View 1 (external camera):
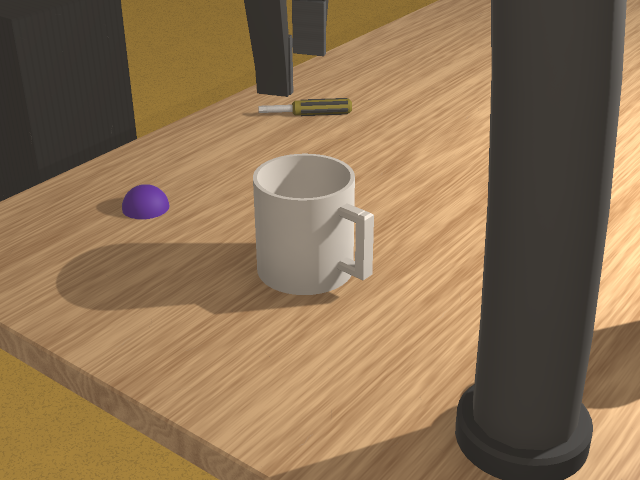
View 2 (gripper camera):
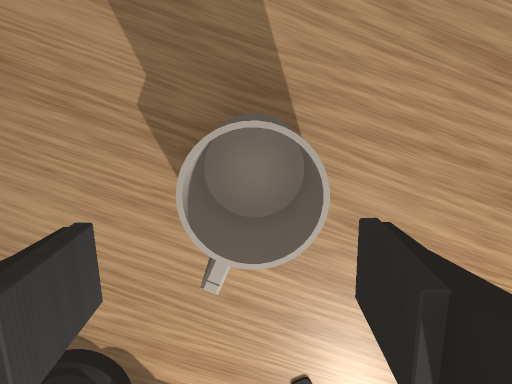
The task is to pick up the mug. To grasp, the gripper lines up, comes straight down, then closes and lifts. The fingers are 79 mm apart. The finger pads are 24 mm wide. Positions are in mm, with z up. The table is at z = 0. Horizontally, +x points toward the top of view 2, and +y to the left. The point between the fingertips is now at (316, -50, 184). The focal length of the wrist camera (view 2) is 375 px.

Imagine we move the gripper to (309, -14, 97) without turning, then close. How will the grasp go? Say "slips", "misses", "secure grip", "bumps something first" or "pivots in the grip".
misses
